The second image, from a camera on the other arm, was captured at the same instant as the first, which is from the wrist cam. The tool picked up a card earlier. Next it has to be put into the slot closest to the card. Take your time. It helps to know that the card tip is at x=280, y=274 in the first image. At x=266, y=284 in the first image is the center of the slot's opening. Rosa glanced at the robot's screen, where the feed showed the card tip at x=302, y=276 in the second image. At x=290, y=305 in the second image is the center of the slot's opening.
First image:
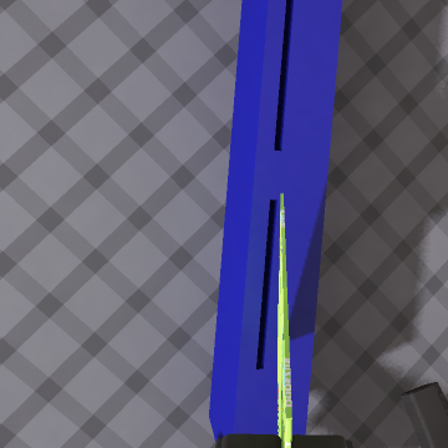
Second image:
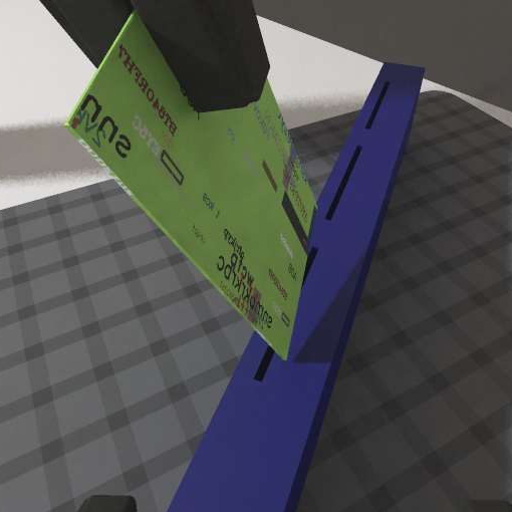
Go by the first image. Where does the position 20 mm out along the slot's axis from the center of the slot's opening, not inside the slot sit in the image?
x=283, y=304

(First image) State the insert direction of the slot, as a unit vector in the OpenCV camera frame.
[-0.25, -0.05, 0.97]

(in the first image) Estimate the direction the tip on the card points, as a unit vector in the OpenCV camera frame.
[0.00, -0.30, 0.95]

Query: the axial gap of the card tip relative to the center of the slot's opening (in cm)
0.8 cm

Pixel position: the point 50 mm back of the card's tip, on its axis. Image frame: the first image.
x=282, y=391

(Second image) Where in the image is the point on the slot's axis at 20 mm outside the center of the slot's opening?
x=291, y=261

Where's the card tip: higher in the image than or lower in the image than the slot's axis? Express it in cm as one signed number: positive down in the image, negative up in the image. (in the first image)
-0.5

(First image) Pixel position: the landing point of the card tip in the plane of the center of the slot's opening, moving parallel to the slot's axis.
x=273, y=267

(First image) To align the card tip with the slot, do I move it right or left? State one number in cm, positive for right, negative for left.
-0.2

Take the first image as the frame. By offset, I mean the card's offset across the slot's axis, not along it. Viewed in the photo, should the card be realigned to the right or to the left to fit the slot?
Left

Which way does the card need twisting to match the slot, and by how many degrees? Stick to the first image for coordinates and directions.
Clockwise, 6°

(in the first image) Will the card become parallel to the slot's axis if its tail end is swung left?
no

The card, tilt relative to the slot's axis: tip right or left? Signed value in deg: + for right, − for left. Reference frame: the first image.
+14

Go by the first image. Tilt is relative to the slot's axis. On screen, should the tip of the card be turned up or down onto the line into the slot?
down

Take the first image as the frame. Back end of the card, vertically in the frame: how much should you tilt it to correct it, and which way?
15°, up

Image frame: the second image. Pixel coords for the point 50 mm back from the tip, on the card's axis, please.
x=239, y=164

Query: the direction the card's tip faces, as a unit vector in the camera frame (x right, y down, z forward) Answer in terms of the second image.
[0.29, 0.50, 0.82]

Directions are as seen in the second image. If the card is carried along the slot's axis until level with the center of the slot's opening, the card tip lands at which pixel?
x=301, y=293

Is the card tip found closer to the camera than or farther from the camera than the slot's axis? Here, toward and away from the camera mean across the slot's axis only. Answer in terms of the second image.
farther
